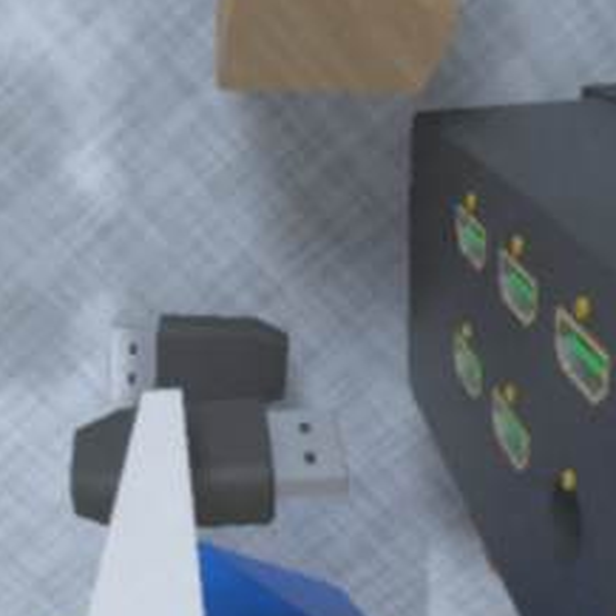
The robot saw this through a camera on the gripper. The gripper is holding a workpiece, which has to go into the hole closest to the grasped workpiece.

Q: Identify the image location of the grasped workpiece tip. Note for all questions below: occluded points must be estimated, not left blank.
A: (341, 454)
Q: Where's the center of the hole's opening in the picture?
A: (509, 432)
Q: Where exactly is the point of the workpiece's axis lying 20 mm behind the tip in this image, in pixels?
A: (182, 464)
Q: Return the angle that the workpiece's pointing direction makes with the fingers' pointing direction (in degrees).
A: 90
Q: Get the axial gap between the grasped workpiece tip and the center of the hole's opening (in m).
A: 0.022
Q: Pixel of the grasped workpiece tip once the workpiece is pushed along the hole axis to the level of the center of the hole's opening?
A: (515, 444)
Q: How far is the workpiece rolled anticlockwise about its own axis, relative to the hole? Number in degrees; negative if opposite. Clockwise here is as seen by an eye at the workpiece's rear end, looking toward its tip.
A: -12
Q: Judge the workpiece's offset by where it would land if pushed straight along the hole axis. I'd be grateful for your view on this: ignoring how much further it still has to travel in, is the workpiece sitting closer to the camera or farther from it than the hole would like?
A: closer
